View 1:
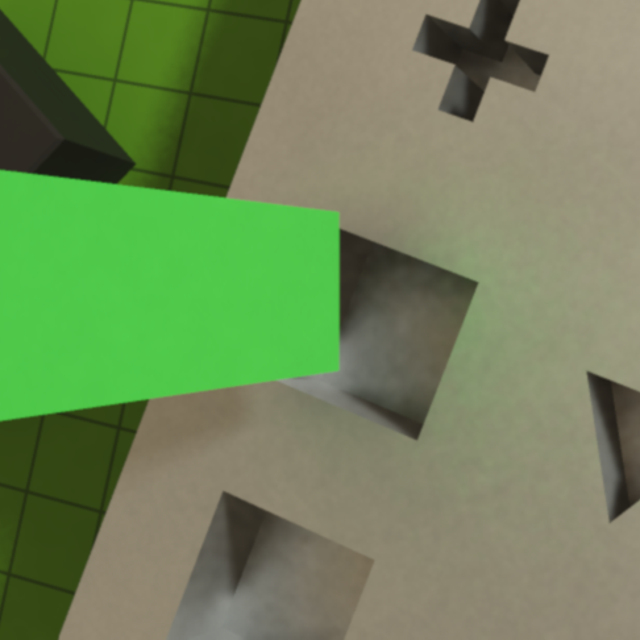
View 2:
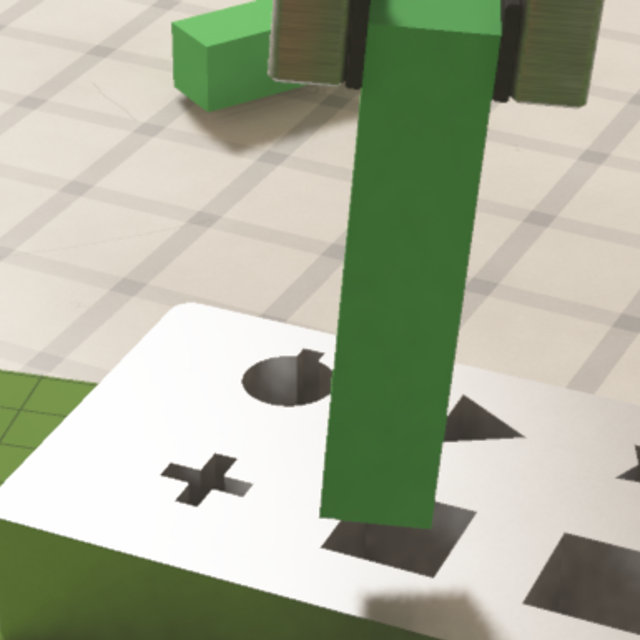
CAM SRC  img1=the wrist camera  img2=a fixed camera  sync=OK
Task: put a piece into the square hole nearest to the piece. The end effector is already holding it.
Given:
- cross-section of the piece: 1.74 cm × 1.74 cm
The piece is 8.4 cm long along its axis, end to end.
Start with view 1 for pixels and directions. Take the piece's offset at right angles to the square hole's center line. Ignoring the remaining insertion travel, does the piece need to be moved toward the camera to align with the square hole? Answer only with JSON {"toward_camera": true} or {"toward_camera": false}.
{"toward_camera": true}
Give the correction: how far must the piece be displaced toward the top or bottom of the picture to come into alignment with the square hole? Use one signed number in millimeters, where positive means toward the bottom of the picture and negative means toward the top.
+2.2 mm
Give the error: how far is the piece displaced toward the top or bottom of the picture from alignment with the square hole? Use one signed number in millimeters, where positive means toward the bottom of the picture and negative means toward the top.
-2.2 mm
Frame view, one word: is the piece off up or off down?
up
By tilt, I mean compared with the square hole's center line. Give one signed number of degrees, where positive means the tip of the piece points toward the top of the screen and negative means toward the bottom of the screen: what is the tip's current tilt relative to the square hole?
5
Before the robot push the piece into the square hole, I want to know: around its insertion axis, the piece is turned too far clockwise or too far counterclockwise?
Too far counterclockwise
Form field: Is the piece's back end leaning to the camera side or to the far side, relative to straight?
The back end leans 2° to the far side.
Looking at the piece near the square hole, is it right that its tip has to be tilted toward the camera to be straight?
No
